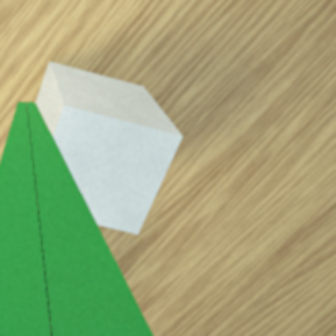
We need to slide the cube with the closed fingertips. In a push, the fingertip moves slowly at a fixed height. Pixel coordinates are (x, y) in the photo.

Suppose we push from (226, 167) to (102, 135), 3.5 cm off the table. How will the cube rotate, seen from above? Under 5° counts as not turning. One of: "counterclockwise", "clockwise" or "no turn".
counterclockwise
